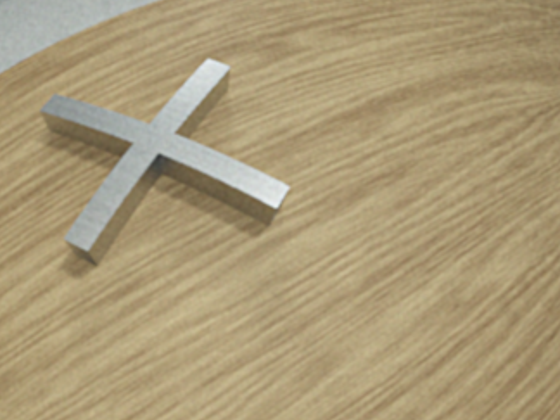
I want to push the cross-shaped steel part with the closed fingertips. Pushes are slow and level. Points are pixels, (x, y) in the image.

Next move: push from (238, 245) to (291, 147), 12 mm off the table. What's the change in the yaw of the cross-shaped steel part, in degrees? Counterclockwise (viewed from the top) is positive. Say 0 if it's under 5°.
33

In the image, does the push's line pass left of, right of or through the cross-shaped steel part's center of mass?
Right of it

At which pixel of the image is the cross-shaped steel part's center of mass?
(155, 149)

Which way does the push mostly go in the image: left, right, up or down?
up
